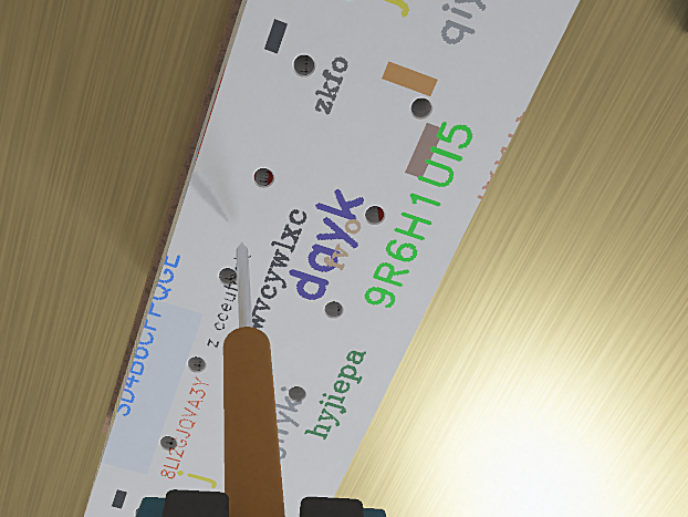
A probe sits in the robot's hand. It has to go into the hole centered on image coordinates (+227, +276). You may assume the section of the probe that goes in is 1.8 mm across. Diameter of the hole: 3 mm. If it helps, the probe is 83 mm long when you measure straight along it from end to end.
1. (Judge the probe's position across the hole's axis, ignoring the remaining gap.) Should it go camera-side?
No.
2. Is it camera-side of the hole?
Yes.
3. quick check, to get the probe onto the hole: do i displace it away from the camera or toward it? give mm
away from the camera, 7 mm
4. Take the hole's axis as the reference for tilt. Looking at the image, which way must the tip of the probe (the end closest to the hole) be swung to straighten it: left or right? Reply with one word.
right
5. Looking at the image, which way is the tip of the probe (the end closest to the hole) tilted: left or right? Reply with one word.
left
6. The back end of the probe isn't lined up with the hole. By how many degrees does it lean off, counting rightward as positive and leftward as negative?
+4.6°
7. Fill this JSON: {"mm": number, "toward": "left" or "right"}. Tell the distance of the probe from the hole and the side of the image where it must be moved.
{"mm": 1, "toward": "left"}
